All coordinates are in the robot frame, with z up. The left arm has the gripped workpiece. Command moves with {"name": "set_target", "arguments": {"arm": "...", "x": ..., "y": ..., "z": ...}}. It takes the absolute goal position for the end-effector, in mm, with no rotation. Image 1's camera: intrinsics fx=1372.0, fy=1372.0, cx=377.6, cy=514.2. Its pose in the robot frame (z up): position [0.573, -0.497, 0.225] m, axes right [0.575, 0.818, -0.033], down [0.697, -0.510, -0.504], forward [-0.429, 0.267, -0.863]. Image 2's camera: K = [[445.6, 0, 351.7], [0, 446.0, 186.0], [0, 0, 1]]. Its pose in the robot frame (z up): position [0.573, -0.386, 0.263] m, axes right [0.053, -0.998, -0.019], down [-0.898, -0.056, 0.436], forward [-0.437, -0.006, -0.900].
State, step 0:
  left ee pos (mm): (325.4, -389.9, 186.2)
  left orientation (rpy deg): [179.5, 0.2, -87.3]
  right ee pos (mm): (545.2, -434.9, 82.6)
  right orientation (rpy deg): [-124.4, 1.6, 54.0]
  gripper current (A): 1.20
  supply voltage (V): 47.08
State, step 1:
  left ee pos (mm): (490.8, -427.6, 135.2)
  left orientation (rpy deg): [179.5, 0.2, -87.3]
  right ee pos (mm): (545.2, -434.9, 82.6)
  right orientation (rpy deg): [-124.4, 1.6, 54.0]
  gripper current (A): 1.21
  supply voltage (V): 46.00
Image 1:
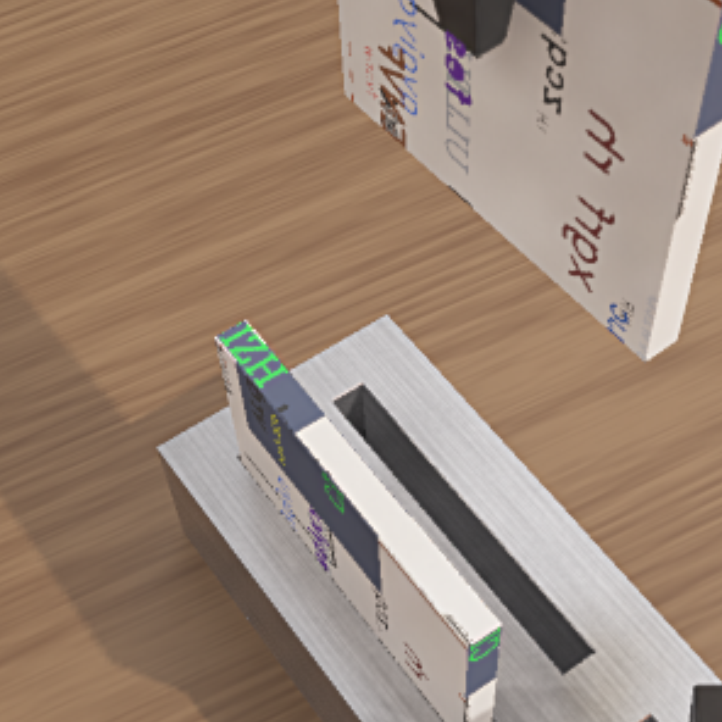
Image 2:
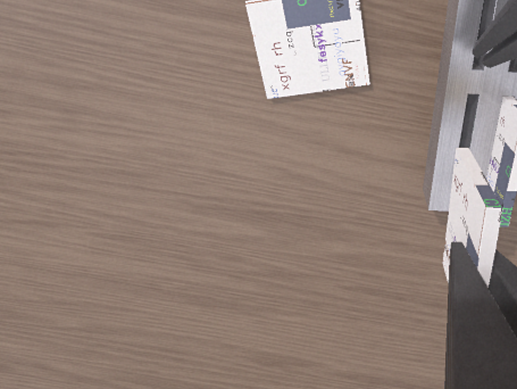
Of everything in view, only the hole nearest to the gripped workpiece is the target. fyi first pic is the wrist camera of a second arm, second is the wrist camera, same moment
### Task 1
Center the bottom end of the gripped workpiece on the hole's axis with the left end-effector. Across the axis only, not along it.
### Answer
{"name": "set_target", "arguments": {"arm": "left", "x": 499.5, "y": -439.2, "z": 135.2}}
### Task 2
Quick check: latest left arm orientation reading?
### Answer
[179.5, 0.2, -87.3]
